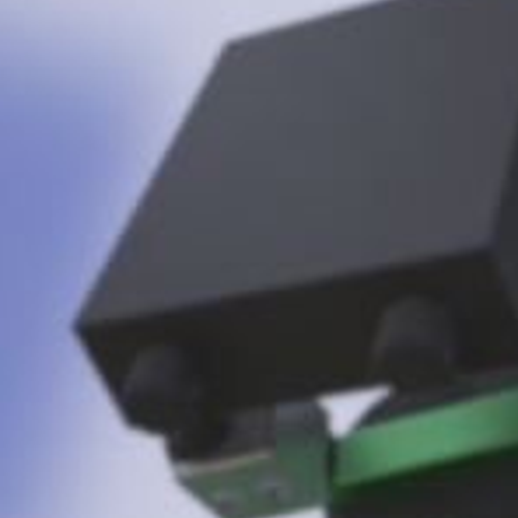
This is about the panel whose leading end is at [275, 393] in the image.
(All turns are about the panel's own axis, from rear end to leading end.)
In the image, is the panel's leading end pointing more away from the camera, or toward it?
toward
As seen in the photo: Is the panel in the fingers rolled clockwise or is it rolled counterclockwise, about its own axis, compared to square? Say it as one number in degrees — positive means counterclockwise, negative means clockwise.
-5
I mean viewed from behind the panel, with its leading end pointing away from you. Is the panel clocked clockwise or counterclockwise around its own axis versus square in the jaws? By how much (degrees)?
5° counterclockwise
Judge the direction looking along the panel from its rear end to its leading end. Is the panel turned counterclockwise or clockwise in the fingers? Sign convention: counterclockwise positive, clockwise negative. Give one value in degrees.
5
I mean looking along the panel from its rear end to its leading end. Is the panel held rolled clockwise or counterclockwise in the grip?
counterclockwise
